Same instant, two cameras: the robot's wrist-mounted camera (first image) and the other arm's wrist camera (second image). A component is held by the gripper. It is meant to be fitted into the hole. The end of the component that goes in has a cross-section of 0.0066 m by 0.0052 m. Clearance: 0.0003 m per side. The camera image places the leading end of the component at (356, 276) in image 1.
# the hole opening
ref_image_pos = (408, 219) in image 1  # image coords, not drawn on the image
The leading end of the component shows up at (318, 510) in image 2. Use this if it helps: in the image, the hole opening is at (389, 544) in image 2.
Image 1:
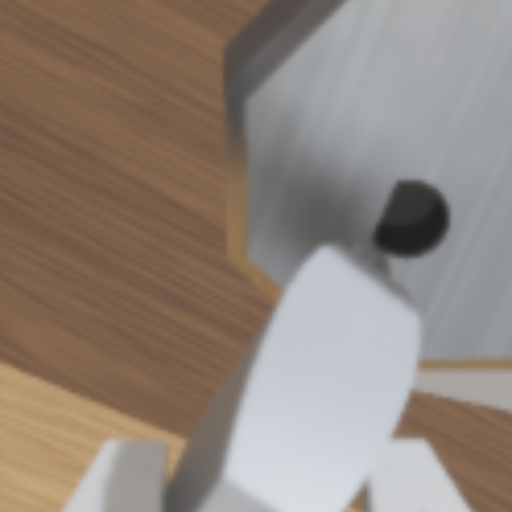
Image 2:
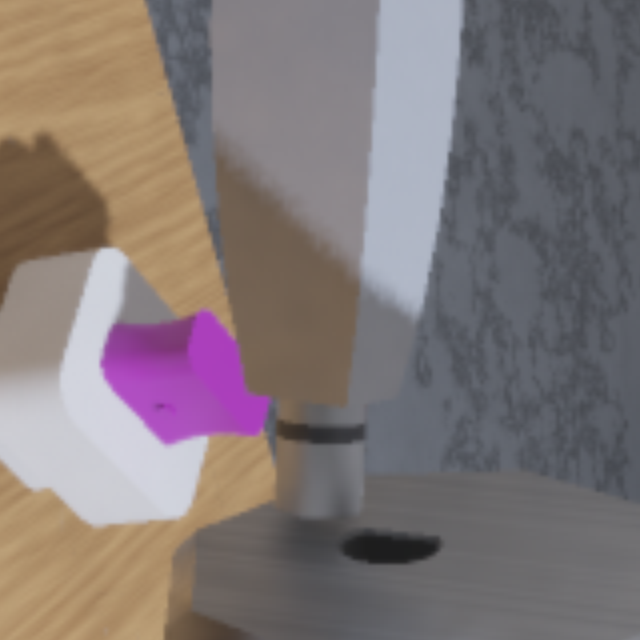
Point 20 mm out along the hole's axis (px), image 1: (426, 297)
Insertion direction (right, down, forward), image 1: [-0.01, -0.43, 0.90]
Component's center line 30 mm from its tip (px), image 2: (334, 91)
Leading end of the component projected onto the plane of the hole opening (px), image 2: (318, 522)
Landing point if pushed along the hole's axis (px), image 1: (356, 272)

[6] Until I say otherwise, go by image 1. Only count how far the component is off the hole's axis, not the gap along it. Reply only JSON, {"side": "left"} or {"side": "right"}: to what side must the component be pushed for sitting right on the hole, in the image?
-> {"side": "right"}

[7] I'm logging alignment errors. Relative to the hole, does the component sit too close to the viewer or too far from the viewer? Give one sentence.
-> It sits too far from the viewer.

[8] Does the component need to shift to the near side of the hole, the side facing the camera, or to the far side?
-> near

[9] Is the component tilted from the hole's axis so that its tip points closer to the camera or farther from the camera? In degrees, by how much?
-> Farther, 6°

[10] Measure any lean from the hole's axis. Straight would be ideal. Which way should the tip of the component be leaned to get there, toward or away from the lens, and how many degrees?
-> Toward the lens, 6°

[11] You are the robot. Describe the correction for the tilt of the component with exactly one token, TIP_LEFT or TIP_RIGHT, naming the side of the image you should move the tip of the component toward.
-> TIP_LEFT

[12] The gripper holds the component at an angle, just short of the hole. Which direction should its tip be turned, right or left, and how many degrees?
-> Left, 9 degrees

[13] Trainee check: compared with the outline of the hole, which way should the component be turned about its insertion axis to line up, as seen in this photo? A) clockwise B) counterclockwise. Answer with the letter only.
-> B

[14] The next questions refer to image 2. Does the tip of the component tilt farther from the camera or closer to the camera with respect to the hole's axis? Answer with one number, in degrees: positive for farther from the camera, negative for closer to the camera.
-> -10

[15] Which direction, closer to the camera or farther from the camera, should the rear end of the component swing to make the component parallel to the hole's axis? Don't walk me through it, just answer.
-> Closer
